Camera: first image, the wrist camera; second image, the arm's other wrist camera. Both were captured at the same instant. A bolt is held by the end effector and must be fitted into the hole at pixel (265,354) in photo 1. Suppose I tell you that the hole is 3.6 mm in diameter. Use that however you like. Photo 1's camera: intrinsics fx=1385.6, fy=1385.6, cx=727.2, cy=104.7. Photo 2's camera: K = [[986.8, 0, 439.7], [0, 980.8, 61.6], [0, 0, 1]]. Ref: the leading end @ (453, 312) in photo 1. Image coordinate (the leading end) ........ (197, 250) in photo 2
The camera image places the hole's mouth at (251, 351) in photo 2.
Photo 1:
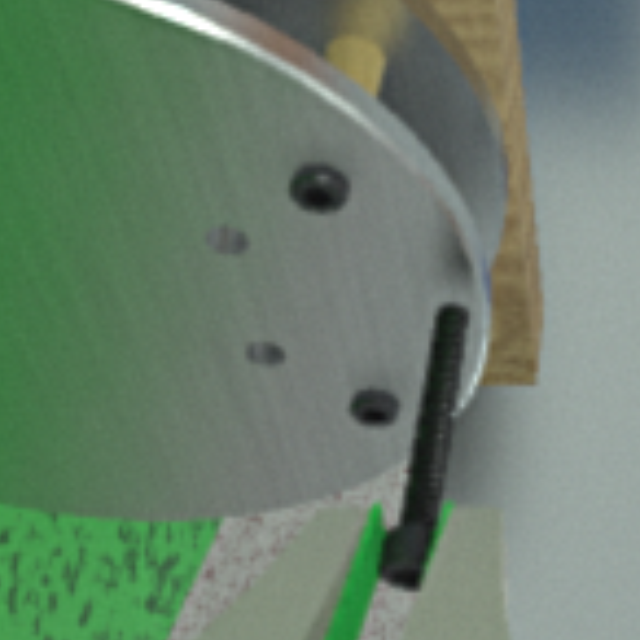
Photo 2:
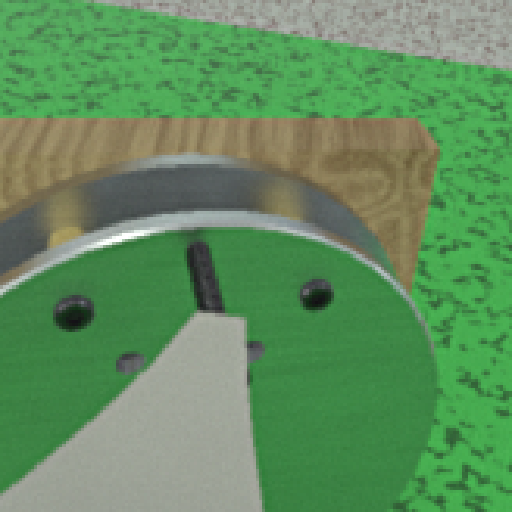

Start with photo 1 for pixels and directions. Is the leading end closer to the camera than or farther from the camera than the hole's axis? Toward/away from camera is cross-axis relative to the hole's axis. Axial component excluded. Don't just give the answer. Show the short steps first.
Photo 1: leading end at (453, 312), hole at (265, 354)
Photo 2: leading end at (197, 250), hole at (251, 351)
Let g be the gap along the axis, d the offset away from photo 1's camera, and s the offset to the right in photo 1
s ≈ 14.8 mm
In photo 1 it looks -6.5 mm out along the axis: 0.83 g + 0.56 d - 0.04 s = -6.5
In photo 2 it looks -2.6 mm across the axis (right is positive): 0.82 d + 0.58 s = -2.6
Solving: g = 2.1 mm, d = -13.6 mm
Answer: closer
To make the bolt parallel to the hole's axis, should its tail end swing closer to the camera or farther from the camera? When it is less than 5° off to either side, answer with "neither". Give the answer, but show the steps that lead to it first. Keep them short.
Leading end at (453, 312)
20 mm back along its center line: (417, 525)
If it were straight, that would be at (417, 529)
The difference has a component of 3.2 px closer to the camera
At about 6.95 px/mm, that's 3.2 / 6.95 = 0.5 mm
Its tail end leans asin(0.5 / 20) = 1° that way, so its leading end points farther from the camera
Answer: neither
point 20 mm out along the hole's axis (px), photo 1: (207, 561)
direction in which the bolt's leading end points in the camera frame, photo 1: [-0.01, -0.68, 0.74]
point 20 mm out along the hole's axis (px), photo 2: (285, 463)
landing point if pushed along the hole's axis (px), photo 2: (194, 240)
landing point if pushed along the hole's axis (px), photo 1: (456, 293)
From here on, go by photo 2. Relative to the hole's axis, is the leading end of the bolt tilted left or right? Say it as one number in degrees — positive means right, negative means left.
1
